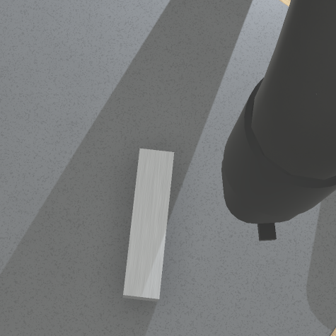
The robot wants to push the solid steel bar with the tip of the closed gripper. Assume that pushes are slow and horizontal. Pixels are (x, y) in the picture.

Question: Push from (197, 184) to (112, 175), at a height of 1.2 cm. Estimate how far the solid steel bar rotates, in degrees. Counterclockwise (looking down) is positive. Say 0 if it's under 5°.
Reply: 40
